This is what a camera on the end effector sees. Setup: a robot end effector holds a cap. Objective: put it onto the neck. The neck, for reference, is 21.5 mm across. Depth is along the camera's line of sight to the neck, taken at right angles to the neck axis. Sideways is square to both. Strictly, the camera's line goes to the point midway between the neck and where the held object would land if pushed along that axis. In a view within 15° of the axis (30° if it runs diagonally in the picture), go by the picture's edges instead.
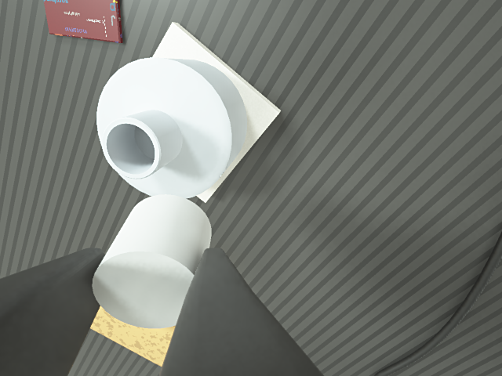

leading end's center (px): [170, 229]
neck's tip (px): [130, 149]
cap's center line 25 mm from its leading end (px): [150, 285]
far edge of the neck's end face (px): [111, 166]
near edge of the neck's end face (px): [150, 131]
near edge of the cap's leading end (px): [200, 207]

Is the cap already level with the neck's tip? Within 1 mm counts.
no
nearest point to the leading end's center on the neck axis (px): [117, 155]
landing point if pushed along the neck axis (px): [179, 218]

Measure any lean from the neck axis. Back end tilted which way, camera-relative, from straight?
Toward the camera.

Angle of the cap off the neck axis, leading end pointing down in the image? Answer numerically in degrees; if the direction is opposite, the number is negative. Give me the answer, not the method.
-12
